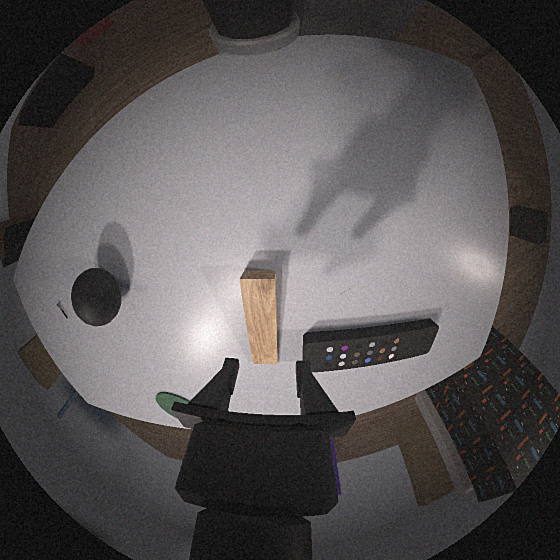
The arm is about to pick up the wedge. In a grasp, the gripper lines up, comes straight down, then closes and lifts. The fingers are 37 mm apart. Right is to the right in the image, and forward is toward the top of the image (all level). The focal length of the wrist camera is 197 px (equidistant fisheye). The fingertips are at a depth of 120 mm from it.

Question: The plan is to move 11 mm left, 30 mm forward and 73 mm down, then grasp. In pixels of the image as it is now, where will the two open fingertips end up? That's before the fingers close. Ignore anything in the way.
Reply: [239, 279] and [280, 280]

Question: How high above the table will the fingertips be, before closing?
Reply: 5 mm

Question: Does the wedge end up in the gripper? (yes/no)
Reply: yes

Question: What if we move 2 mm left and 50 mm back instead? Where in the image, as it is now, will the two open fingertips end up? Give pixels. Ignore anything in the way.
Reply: [244, 402] and [289, 404]

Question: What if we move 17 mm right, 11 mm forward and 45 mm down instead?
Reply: [269, 313] and [314, 314]

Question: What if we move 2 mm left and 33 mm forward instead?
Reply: [229, 321] and [295, 323]

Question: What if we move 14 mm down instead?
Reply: [242, 348] and [294, 350]

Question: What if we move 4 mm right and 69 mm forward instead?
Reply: [233, 260] and [308, 261]

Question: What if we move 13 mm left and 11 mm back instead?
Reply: [223, 371] and [276, 374]

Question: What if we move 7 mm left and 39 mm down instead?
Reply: [239, 328] and [283, 329]

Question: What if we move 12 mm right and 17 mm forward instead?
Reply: [256, 343] and [317, 344]
